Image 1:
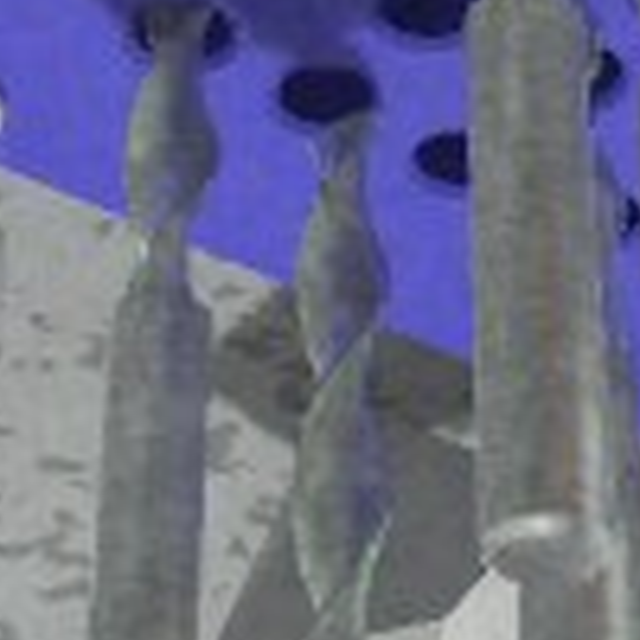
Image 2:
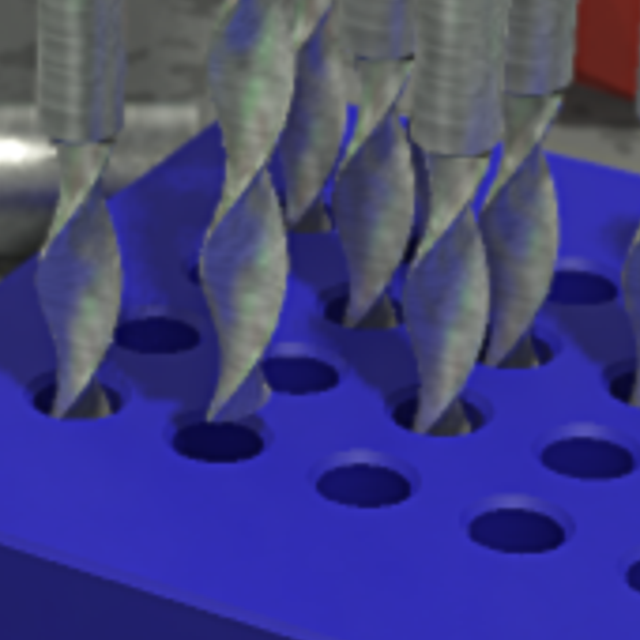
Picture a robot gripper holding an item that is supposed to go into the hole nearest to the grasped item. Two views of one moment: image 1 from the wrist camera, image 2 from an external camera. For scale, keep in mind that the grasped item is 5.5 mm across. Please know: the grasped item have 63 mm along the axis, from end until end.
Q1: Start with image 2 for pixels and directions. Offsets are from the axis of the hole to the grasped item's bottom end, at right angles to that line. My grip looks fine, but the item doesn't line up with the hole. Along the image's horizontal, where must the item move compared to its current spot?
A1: To the left of it.
